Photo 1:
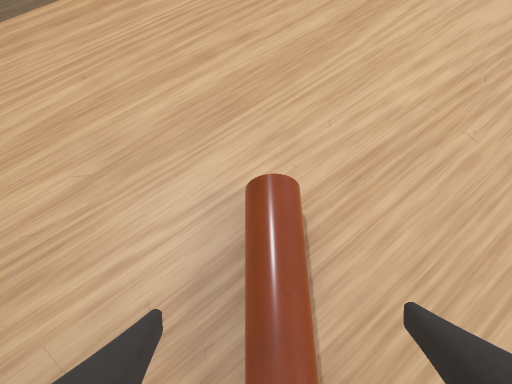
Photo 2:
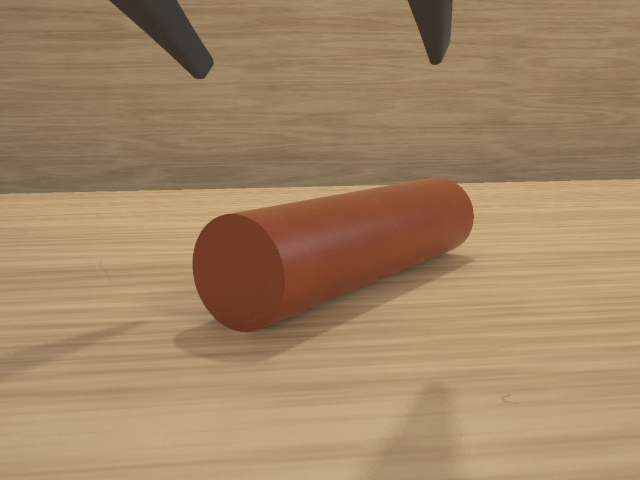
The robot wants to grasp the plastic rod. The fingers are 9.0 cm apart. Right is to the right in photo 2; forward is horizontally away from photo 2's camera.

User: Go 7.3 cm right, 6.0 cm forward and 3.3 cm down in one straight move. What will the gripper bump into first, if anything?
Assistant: Nothing
